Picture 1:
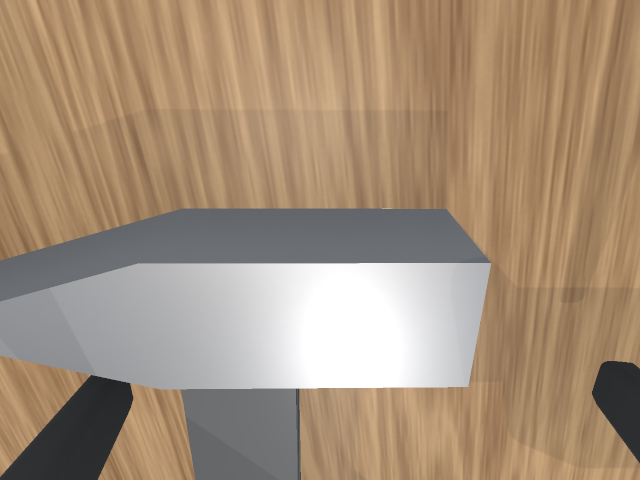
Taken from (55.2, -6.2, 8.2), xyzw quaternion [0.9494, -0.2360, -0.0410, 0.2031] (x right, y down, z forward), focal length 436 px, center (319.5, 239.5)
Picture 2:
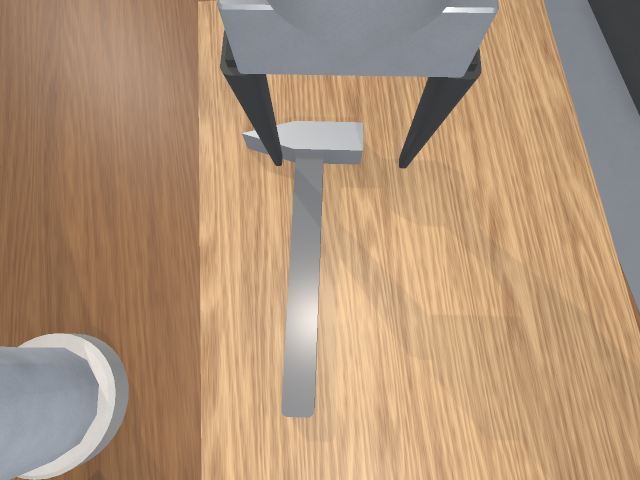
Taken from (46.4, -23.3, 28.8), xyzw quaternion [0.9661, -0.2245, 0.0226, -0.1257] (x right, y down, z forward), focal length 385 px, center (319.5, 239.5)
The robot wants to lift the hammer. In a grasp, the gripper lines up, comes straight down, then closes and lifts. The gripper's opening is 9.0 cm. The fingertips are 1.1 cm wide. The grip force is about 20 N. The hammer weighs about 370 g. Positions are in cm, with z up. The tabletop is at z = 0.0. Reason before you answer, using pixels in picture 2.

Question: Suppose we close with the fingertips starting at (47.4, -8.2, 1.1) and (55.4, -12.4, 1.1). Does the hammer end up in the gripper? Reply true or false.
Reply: Open fingertips: (252, 157) and (366, 159)
Their height above the table: 1.1 cm
Way in: clear.
The fingers overlap it by 1.3 cm from their tips.
Width at the pads: 5.2 cm
Once gripped, the pads press on it about 5° from head-on.
Weight: about 370 g
Center of mass: (313, 157), 0.5 cm horizontally from the middle of where it's gripped
The pads can hold that.
Answer: true
